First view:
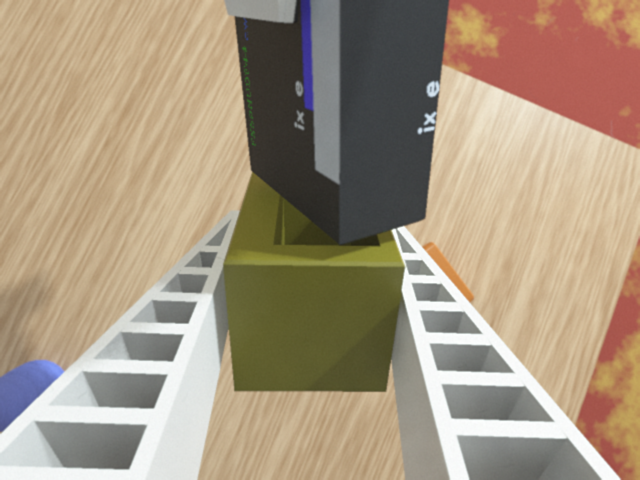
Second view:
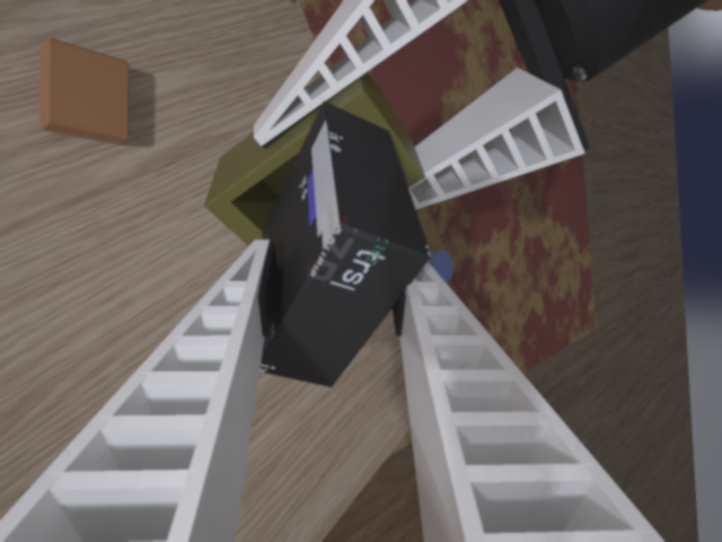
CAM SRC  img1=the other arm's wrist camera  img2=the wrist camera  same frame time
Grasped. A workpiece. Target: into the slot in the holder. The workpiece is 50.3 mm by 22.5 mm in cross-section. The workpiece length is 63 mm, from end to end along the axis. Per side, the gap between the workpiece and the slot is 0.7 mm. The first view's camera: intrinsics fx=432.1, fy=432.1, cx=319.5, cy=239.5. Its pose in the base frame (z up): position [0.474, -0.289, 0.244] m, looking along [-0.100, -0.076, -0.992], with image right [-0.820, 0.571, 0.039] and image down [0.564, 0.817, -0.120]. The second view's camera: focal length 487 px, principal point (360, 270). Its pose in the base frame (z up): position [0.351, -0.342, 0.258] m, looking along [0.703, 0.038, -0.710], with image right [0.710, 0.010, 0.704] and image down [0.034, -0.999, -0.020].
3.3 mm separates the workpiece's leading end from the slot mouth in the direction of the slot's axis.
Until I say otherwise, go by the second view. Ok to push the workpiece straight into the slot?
Not yet. Swing the workpiece's rear end 2° left and 2° closer to the camera, pivoting on its leading end. Turn it 27° clockwise, as seen from its rear end. Shift the workpiece 3.8 mm left and 3.8 mm farther from the camera. Then guide it straight in.
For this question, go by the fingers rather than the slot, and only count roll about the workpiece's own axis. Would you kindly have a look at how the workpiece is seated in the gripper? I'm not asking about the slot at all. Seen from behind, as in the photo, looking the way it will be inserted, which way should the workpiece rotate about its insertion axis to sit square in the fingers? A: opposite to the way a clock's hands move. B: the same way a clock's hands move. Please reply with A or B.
A
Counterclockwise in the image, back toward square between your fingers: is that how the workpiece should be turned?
Yes
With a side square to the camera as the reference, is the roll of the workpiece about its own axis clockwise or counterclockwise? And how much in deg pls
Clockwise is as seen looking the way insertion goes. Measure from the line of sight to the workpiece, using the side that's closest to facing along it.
clockwise, 30°
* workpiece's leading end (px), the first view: (326, 195)
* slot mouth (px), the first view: (323, 198)
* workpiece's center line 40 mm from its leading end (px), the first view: (323, 22)
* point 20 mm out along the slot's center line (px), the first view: (326, 125)
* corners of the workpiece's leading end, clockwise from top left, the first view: (255, 174), (317, 161), (418, 221), (341, 245)
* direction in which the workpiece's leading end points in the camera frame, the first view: [0.02, 0.87, 0.49]
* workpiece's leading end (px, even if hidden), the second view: (322, 180)
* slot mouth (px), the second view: (310, 185)
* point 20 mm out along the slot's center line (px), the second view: (310, 217)
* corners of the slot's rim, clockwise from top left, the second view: (230, 202), (351, 113), (393, 169), (276, 246)
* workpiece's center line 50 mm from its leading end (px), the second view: (331, 283)
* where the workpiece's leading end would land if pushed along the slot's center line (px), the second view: (322, 176)
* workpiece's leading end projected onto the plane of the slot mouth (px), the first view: (326, 206)
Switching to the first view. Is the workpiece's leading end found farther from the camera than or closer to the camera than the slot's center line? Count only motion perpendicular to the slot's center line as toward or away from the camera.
closer
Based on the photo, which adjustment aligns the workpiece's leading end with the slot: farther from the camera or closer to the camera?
farther
